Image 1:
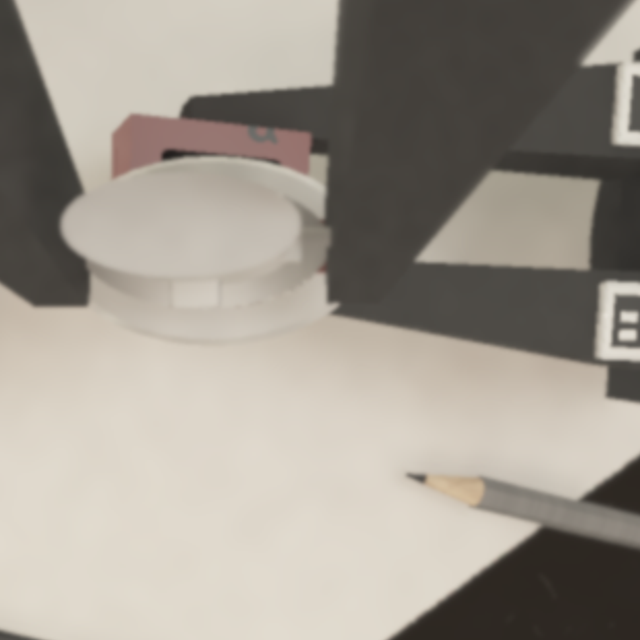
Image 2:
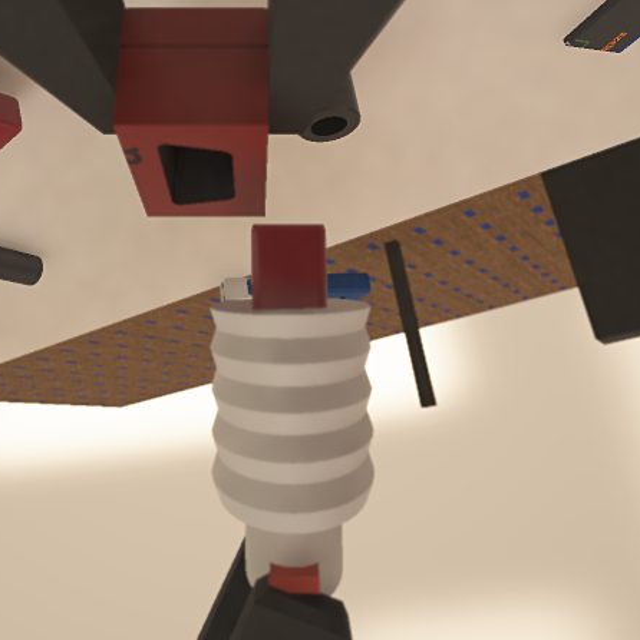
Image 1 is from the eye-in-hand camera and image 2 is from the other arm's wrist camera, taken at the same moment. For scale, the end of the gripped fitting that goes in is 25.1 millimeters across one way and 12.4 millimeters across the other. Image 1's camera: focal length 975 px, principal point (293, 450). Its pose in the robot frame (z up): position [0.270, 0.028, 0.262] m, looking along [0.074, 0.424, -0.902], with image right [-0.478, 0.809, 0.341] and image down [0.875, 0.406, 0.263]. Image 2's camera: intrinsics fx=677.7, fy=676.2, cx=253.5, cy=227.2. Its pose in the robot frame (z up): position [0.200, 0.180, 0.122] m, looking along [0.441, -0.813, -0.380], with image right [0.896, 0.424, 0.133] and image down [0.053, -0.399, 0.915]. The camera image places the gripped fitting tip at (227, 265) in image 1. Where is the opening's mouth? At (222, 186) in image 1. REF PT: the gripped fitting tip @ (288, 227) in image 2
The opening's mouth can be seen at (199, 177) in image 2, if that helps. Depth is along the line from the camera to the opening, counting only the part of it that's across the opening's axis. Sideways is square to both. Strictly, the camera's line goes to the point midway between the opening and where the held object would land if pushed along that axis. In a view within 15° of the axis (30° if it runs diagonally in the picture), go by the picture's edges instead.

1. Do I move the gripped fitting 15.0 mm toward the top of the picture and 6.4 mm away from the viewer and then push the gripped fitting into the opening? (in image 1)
No. Swing the gripped fitting's tail end 5.6 degrees toward the bottom of the picture and 18.3 degrees away from the viewer, pivoting on its tip. Turn it 3.2 degrees clockwise, as seen from its tail end. Then make that move, and guide it straight in.
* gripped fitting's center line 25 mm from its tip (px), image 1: (220, 258)
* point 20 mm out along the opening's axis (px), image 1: (251, 173)
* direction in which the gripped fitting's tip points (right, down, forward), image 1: [-0.01, -0.14, 0.99]
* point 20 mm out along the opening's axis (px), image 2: (196, 281)
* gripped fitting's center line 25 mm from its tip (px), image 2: (290, 367)
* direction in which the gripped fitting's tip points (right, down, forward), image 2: [-0.01, -1.00, 0.05]
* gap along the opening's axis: 9.5 mm
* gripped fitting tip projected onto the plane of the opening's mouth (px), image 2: (287, 179)
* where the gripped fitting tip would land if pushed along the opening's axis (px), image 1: (215, 267)
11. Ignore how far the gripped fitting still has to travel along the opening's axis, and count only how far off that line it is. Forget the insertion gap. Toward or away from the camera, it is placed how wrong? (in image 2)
Too far away from the camera
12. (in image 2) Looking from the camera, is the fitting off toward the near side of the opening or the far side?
Far side
